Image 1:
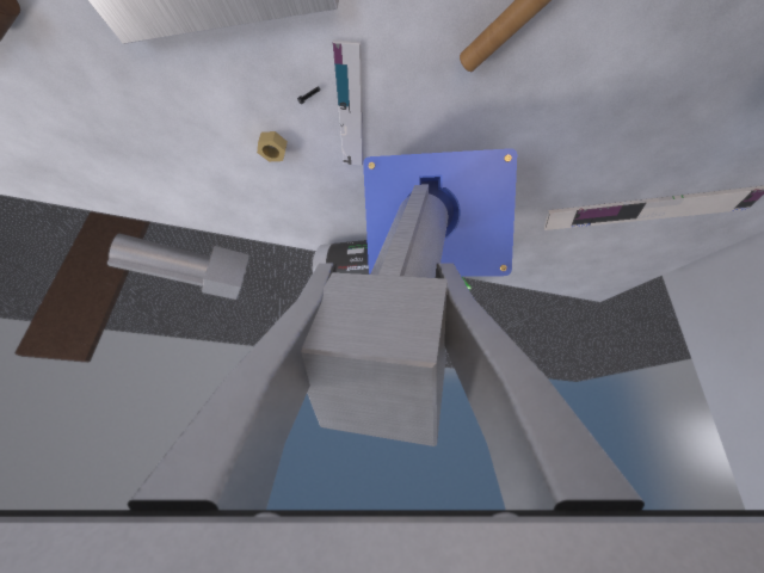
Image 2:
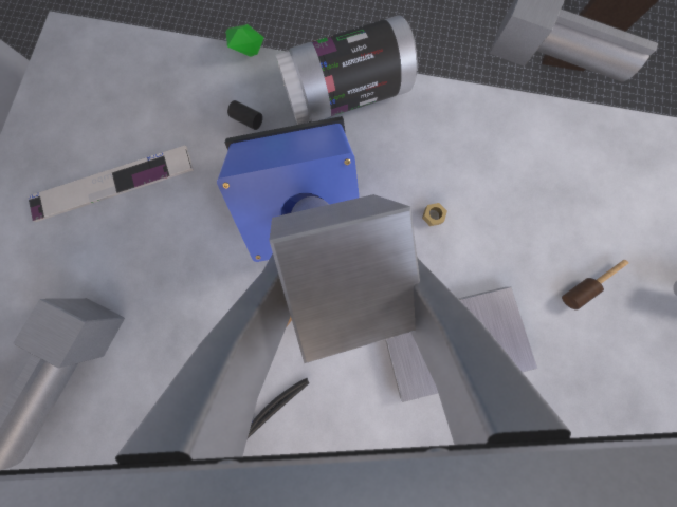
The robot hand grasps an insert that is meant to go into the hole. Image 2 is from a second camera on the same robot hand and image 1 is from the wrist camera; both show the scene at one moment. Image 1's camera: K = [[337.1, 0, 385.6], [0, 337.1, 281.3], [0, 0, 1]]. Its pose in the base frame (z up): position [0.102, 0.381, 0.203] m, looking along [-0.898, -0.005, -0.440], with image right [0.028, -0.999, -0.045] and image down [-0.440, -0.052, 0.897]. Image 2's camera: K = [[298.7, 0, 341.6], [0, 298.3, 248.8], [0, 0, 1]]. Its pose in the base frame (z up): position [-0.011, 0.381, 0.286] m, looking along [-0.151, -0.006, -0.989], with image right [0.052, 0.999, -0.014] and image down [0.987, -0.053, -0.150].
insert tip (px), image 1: [422, 216]
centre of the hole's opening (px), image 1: [430, 214]
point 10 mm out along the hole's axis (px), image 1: [430, 215]
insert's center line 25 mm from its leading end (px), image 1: [416, 237]
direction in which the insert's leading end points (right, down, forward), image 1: [0.22, -0.60, 0.77]
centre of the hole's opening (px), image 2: [305, 214]
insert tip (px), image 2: [312, 218]
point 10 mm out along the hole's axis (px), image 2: [306, 222]
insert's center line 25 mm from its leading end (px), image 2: [316, 224]
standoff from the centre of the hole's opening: 0.0076 m
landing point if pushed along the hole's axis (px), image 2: [311, 212]
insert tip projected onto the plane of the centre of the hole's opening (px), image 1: [422, 216]
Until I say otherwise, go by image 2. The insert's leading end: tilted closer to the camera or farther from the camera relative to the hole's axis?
farther
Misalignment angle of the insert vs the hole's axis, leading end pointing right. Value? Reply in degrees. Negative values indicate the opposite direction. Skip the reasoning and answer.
-4
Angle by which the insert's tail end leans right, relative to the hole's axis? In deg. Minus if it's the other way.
+4
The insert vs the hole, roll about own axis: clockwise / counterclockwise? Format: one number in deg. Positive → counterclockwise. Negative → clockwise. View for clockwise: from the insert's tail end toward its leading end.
-1
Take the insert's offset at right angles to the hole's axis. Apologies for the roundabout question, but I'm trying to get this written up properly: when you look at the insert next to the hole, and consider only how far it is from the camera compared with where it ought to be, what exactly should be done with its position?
Move it farther from the camera
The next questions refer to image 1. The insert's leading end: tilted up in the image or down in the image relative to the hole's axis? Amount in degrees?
24° up
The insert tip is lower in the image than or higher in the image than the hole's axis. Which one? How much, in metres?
0.0013 m lower
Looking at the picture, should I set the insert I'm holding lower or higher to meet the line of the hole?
higher
